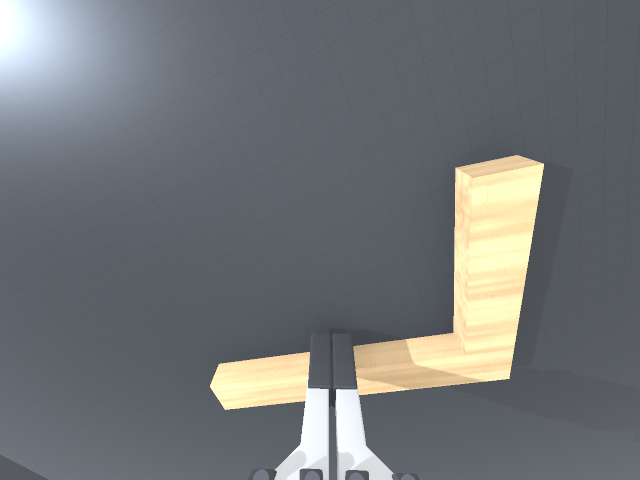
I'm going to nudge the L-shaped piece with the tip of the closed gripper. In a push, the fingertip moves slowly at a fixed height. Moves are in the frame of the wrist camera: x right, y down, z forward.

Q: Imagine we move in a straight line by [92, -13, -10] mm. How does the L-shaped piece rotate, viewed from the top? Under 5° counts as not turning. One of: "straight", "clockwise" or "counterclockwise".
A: straight
